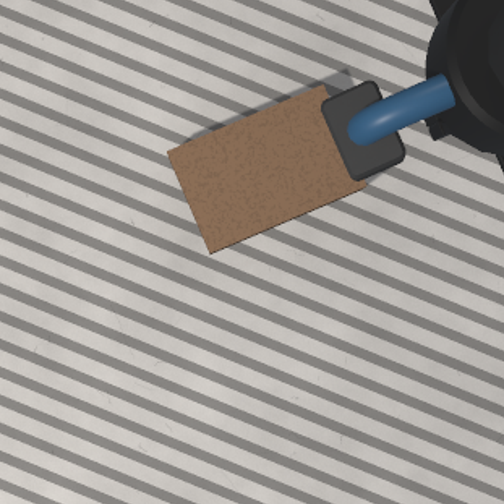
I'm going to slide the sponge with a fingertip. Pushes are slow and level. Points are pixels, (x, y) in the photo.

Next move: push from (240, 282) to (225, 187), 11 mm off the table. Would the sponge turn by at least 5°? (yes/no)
yes
